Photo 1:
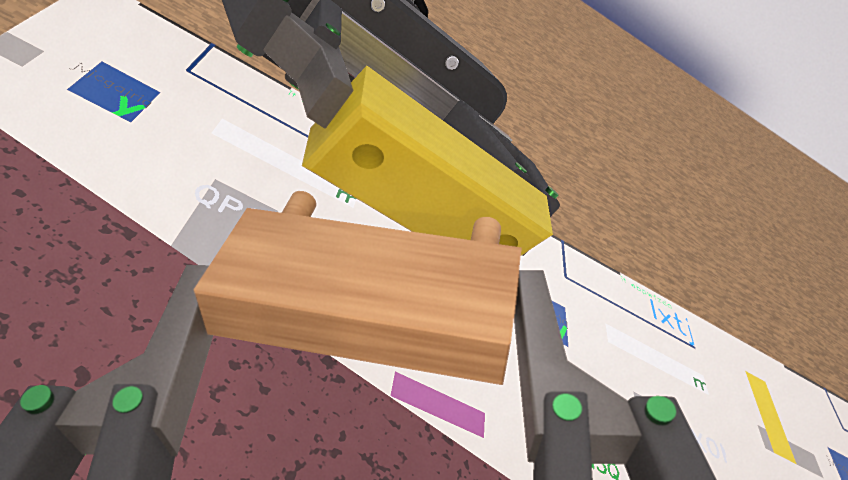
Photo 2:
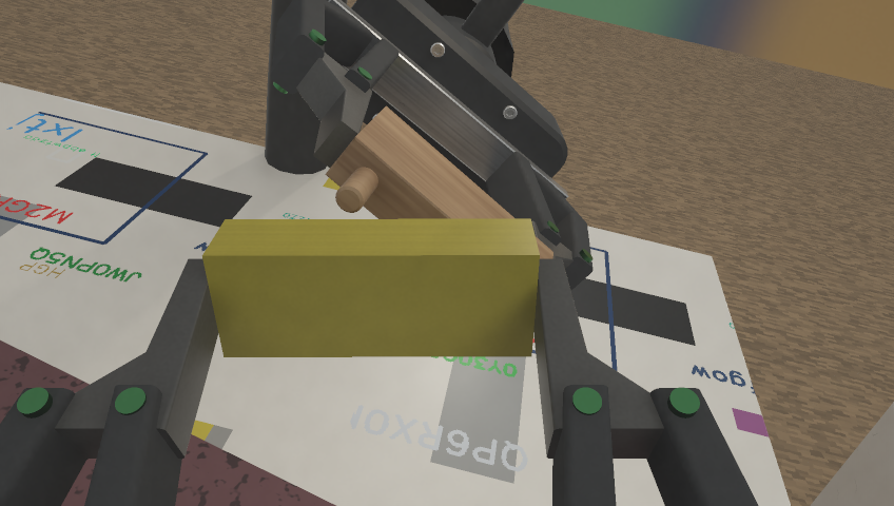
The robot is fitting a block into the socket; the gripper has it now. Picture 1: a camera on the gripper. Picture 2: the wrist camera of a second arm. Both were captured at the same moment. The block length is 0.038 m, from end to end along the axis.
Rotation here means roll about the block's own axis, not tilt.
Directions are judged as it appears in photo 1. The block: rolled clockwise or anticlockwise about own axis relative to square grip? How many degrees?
Clockwise, 1.5 deg
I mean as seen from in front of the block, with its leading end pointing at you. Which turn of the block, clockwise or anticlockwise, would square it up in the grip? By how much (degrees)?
Clockwise, 1.5 deg
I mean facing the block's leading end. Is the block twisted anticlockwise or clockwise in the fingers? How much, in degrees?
Anticlockwise, 1.5 deg
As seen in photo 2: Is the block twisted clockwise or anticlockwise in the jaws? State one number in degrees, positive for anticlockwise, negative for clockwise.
+1.5
